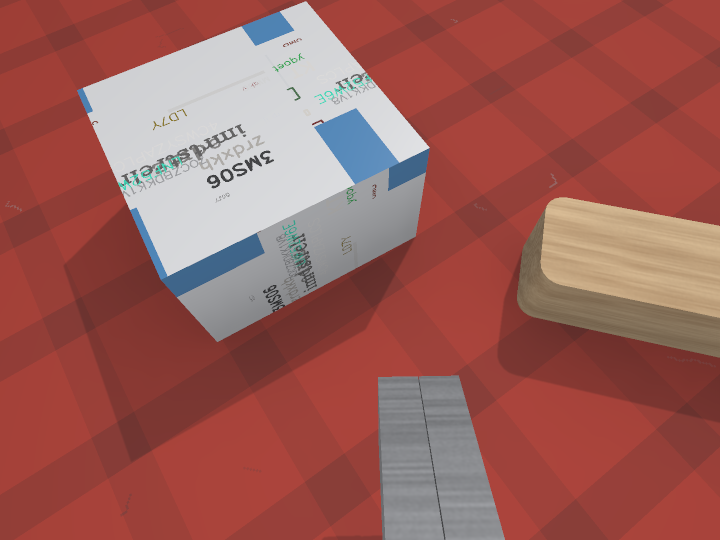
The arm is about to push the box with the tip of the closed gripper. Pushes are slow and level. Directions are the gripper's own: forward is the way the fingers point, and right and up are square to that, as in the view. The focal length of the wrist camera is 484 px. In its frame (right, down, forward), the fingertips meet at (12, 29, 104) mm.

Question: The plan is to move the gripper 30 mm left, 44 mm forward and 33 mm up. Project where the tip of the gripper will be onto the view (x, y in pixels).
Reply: (289, 195)

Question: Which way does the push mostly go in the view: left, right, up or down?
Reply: up

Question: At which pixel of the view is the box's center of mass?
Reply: (262, 170)

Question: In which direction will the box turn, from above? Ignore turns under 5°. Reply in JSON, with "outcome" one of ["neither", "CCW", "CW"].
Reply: {"outcome": "neither"}

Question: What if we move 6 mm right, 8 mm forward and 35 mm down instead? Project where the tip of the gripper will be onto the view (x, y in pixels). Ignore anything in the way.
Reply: (433, 487)

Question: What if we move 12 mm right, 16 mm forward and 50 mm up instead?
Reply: (474, 152)

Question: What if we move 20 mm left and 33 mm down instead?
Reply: (331, 509)

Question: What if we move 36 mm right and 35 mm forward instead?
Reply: (531, 314)
